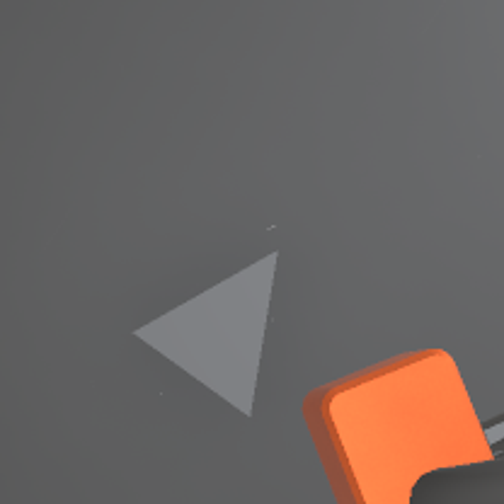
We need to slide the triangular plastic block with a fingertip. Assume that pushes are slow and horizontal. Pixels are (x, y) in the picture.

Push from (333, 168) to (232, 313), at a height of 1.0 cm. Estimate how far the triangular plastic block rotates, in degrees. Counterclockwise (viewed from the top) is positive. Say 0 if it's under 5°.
0
